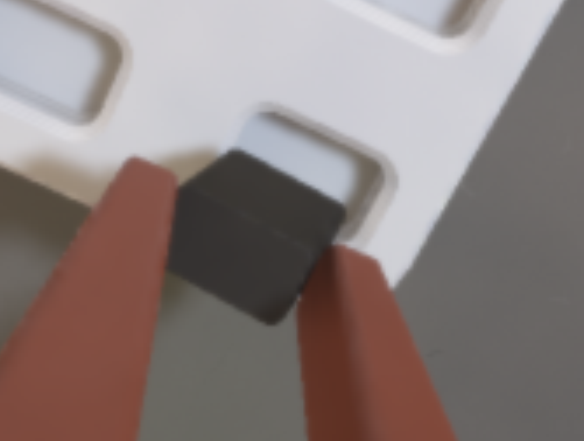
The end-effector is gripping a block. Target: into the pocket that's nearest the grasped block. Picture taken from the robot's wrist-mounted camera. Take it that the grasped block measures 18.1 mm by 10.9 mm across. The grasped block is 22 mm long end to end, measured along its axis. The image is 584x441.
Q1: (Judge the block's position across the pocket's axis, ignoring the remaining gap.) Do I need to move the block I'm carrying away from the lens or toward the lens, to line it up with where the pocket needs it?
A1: I need to move it toward the lens.

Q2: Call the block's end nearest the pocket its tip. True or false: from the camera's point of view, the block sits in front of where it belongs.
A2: False

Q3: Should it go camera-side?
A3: Yes.

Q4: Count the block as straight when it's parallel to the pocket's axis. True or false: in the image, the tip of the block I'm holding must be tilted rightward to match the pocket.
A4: False

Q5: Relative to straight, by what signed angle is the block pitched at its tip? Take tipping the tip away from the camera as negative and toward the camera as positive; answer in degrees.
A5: -6°

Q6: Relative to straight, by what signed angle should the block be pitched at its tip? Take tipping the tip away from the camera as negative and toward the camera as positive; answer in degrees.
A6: +6°

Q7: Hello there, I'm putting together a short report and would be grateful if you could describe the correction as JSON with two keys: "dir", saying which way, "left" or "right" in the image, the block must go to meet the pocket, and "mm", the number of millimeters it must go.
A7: {"dir": "right", "mm": 4}

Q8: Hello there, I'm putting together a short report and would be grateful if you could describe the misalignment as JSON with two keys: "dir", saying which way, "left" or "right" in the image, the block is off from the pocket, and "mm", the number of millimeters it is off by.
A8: {"dir": "left", "mm": 4}
